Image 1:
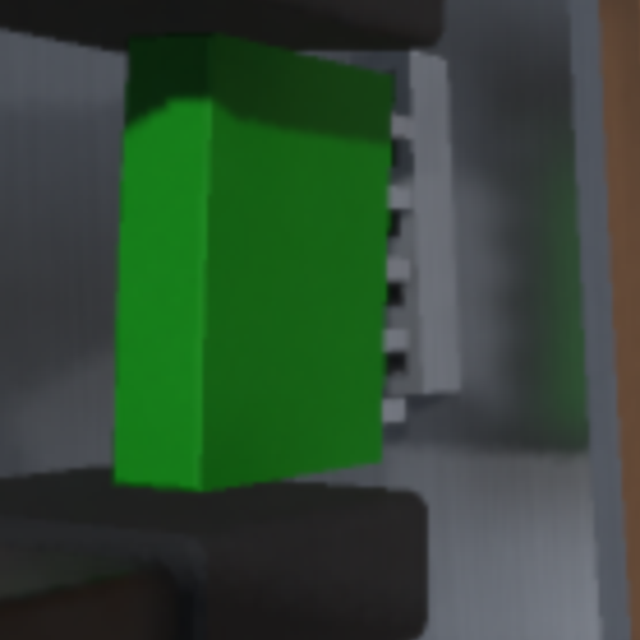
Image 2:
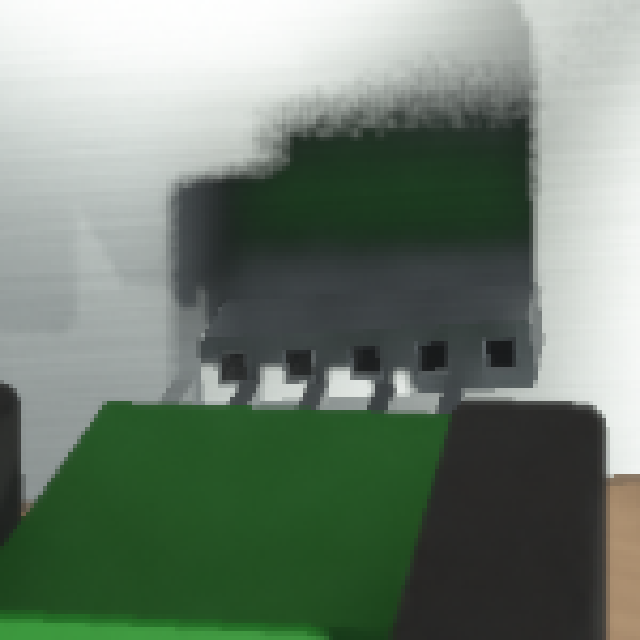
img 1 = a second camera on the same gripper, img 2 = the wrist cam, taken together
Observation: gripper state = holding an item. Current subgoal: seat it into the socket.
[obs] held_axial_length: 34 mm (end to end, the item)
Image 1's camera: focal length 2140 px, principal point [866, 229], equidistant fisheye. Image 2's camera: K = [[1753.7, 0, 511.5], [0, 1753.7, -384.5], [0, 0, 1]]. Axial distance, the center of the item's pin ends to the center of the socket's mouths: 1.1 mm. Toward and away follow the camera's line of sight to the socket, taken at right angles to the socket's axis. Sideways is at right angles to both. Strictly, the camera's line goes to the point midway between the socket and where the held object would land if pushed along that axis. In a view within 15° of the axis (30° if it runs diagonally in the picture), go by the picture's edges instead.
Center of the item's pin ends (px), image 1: [400, 269]
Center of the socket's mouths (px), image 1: [385, 222]
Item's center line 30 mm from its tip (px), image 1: [195, 262]
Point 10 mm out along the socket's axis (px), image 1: [325, 217]
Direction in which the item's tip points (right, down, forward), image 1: [0.21, 0.03, 0.98]
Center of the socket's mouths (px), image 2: [365, 362]
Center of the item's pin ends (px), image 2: [318, 392]
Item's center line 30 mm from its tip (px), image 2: [210, 631]
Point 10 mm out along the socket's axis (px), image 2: [339, 426]
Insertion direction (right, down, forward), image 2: [0.10, -0.01, 1.00]
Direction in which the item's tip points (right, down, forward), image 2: [0.10, -0.01, 1.00]
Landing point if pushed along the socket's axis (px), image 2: [321, 385]
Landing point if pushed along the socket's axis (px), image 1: [406, 269]
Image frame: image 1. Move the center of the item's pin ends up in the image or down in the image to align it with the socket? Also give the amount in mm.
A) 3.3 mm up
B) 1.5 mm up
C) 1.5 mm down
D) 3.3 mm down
A
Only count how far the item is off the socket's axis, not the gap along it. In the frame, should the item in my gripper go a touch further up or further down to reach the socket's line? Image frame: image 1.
up
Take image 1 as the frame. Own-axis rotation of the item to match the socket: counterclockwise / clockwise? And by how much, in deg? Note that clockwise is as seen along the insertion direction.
Counterclockwise, 4.8 degrees
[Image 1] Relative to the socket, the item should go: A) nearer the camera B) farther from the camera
B
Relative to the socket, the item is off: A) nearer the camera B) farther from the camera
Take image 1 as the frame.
A
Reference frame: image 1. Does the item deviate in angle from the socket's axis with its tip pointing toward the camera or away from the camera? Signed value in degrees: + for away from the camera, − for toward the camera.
0.0
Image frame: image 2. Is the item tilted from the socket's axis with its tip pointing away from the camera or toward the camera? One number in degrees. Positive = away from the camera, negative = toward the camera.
0.0
